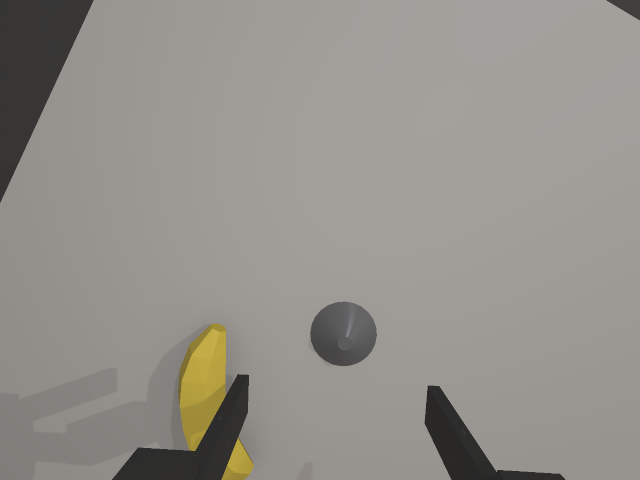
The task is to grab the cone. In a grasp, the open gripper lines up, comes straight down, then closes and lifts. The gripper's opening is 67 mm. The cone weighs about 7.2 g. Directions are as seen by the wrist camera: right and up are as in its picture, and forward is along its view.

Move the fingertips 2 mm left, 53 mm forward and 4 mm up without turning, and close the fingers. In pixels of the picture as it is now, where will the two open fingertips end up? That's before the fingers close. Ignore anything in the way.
(267, 337) and (387, 344)

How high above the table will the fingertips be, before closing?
22 mm

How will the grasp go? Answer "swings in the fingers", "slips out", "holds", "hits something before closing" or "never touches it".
never touches it
